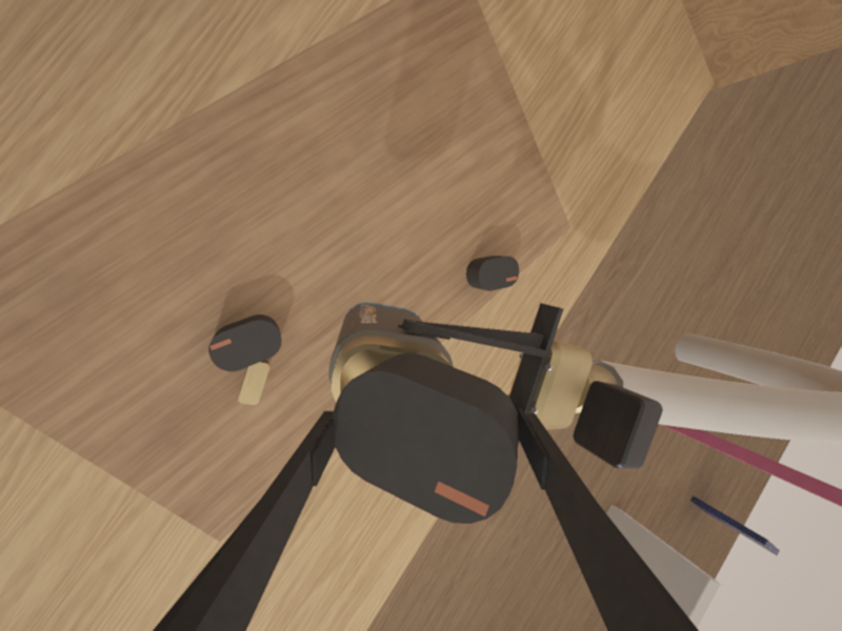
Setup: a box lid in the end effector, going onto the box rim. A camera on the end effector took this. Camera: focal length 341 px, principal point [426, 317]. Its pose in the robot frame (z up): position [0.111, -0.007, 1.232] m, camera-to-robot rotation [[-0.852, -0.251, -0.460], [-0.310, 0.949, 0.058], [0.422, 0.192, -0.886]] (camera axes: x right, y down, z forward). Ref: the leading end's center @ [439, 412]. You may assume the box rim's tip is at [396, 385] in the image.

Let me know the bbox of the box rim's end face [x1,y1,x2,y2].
[331, 344, 456, 424]
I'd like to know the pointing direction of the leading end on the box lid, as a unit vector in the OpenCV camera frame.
[0.28, -0.10, 0.96]
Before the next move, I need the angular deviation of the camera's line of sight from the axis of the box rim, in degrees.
22
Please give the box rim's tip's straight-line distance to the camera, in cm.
16.2 cm
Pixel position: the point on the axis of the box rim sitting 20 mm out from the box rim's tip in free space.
[400, 403]
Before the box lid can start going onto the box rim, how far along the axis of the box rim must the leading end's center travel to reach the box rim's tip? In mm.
26.3 mm
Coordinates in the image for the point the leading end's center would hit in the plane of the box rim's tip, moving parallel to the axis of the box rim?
[428, 387]
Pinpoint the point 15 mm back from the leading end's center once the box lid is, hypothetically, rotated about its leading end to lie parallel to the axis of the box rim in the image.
[448, 431]
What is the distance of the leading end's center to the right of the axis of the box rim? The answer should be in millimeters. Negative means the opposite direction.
13.8
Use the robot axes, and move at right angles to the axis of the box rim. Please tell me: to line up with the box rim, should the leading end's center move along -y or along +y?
+y
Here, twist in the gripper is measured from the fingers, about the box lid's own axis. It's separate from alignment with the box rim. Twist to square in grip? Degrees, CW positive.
-17°
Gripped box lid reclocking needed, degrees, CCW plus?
+17°
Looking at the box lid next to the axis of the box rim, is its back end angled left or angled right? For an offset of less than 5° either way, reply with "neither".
Left
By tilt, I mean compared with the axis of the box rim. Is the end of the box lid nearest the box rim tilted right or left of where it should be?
right
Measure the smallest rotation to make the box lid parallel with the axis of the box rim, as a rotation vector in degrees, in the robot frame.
[4, -26, 1]
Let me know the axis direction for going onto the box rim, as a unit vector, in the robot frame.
[-0.26, -0.06, -0.96]
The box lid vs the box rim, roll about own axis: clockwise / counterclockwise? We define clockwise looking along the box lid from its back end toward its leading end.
Clockwise
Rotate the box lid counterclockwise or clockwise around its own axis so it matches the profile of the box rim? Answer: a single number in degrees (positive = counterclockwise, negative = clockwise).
5
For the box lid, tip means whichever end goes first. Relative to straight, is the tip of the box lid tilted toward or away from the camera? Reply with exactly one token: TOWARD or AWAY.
AWAY
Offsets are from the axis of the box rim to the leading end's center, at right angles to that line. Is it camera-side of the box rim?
No.
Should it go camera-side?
Yes.
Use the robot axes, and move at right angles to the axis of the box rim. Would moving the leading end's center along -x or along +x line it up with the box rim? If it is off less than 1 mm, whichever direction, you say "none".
+x
